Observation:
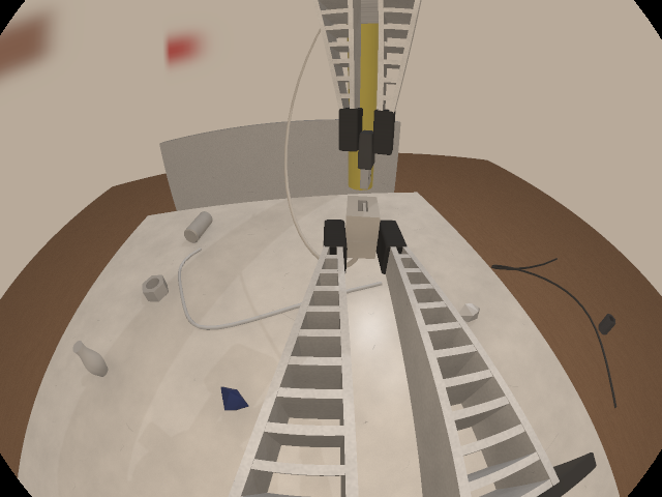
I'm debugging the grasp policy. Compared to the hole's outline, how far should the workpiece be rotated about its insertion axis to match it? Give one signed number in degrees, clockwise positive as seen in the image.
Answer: -11.4°
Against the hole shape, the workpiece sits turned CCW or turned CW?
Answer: CW
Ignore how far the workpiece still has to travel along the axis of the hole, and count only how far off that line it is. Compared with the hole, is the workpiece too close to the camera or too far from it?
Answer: Too far
